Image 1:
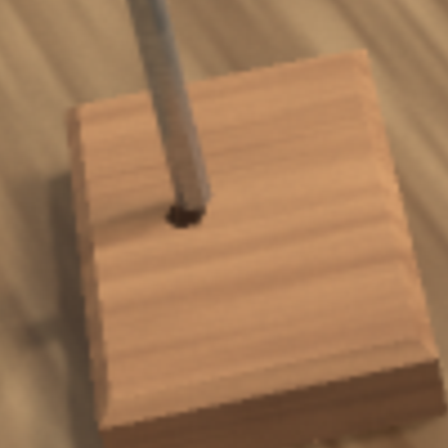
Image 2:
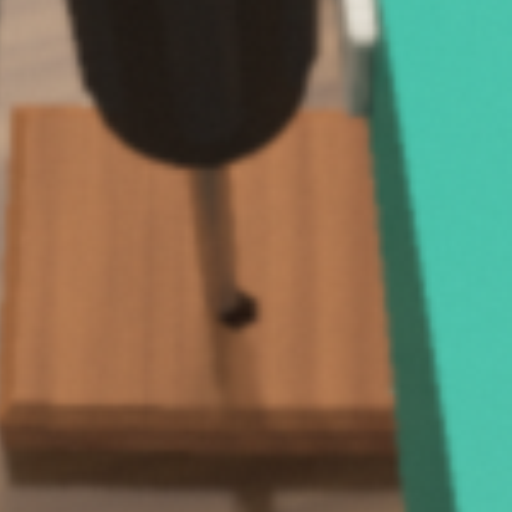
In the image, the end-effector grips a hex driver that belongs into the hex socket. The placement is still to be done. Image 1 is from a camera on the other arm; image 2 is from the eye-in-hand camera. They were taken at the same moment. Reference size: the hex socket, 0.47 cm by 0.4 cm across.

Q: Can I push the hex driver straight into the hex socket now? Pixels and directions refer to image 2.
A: Not yet. Swing the hex driver's back end 3° right, pivoting on its lower end. Move the hex driver 2 mm right and 1 mm closer to the camera. Then guide it straight in.
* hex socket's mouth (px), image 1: (185, 214)
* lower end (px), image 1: (194, 201)
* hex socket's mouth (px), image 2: (237, 310)
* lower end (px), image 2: (221, 297)
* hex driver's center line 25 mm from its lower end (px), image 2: (211, 200)
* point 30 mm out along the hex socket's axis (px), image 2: (245, 198)
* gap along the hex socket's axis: 0 mm
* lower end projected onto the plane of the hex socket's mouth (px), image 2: (221, 298)
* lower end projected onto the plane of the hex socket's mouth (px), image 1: (195, 202)
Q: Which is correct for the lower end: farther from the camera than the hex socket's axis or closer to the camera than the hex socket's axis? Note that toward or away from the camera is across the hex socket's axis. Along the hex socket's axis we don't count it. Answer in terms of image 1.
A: farther
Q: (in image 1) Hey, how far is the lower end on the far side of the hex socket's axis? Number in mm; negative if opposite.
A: 1
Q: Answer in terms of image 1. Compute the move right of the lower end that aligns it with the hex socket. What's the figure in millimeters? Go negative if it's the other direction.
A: -1
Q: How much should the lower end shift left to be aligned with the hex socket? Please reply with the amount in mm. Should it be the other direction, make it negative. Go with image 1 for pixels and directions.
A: 1
